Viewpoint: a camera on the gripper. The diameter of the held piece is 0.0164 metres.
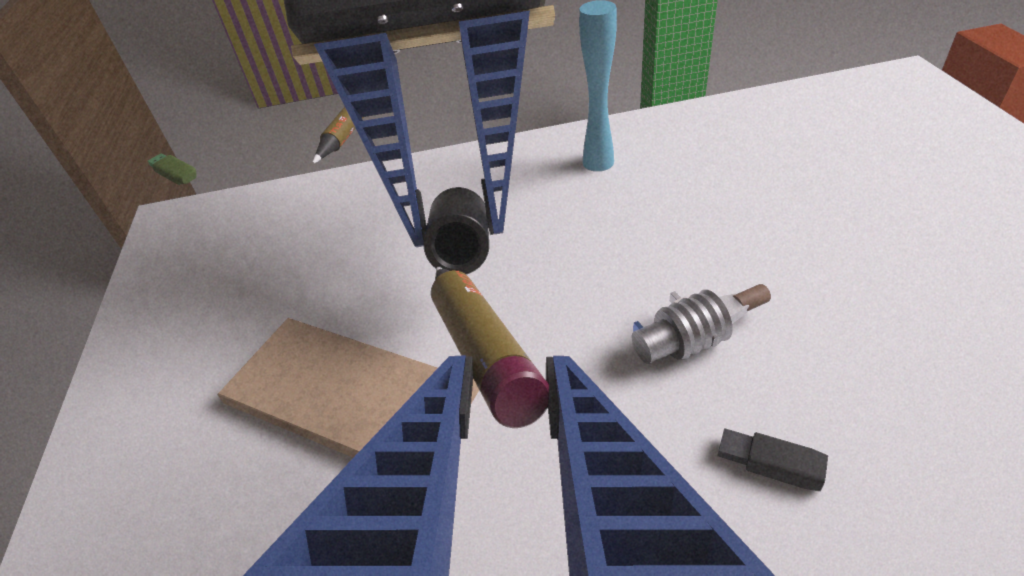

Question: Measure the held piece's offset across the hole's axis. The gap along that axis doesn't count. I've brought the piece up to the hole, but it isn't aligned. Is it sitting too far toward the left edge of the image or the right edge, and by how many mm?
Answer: The left edge, 6.7 mm
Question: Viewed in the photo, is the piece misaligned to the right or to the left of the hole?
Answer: Left
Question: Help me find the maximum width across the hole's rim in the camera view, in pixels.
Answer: 44 px
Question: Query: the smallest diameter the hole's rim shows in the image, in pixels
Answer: 41 px
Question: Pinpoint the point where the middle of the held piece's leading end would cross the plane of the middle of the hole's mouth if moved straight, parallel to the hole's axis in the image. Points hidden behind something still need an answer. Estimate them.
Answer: [440, 249]
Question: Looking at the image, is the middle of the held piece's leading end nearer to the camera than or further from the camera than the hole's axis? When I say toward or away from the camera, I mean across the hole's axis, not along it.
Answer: further
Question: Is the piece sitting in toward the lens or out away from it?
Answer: out
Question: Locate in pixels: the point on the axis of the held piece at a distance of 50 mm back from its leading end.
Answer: [466, 313]
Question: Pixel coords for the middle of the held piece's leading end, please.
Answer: [438, 269]
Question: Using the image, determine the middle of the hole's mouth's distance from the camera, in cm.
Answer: 28.3 cm
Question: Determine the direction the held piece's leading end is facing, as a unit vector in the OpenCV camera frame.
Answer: [-0.30, -0.33, 0.89]
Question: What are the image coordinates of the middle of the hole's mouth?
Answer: [456, 245]
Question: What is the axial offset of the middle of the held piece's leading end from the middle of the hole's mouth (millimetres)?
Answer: 22.5 mm
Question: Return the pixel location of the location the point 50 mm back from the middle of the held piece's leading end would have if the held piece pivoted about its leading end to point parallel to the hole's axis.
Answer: [430, 325]
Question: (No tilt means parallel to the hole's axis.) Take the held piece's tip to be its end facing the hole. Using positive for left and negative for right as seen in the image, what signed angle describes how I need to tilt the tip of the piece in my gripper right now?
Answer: -14°
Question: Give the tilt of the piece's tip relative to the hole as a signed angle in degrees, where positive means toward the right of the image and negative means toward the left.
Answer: -14°
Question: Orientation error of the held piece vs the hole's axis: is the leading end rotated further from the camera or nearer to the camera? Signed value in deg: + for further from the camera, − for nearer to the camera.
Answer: 6
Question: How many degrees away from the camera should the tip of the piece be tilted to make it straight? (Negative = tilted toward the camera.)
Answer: -6°
